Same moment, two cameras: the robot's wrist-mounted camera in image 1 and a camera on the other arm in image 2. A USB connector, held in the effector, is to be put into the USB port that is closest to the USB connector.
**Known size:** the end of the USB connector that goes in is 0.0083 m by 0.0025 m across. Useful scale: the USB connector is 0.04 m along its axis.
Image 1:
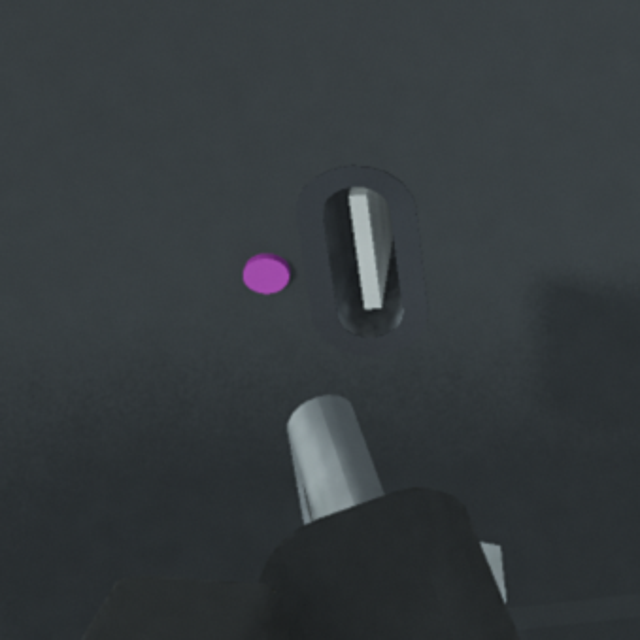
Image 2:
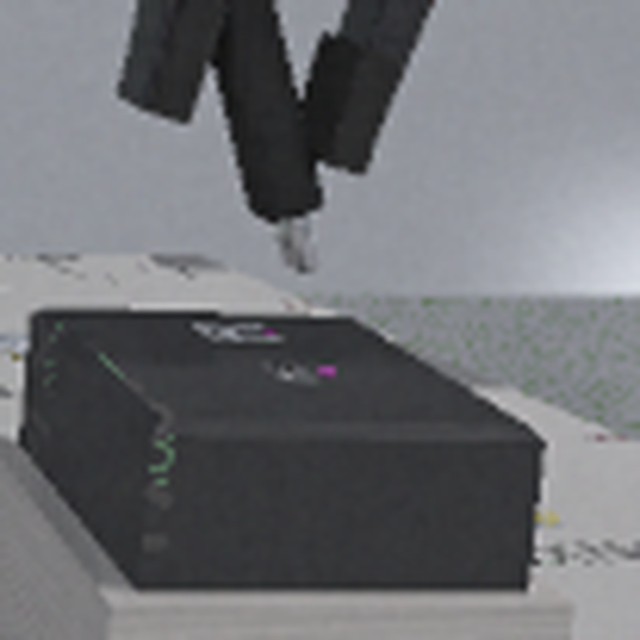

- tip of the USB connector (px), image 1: (328, 469)
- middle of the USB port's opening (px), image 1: (363, 263)
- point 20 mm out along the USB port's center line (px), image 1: (298, 608)
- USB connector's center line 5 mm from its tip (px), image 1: (358, 559)
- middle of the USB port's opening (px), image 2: (292, 373)
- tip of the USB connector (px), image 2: (301, 266)
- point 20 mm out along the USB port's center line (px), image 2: (308, 207)
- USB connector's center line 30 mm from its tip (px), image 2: (240, 22)
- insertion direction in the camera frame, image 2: [-0.09, 0.99, 0.14]
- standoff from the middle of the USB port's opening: 12.9 mm
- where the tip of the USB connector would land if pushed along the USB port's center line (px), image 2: (290, 372)
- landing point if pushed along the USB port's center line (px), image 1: (366, 267)

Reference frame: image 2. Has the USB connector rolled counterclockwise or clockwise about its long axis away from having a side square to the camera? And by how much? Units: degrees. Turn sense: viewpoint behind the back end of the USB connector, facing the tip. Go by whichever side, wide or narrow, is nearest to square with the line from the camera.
Hard to tell from this view: somewhere between 11° clockwise and 31° counterclockwise. A closer look or another angle would help.

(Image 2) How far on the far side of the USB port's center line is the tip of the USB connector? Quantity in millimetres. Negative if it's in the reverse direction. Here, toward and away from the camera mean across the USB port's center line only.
0.2

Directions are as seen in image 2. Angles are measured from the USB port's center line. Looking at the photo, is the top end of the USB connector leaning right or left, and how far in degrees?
Left, 19°

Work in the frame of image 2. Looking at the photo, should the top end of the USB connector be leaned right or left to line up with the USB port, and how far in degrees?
Right, 19°

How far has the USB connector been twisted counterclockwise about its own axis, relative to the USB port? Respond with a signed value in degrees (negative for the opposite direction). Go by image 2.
0

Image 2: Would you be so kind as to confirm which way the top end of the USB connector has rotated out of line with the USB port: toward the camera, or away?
Toward

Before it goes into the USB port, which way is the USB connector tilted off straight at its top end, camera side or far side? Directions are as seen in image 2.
Camera side

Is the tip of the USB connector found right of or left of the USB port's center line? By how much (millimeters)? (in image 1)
right, 0.1 mm
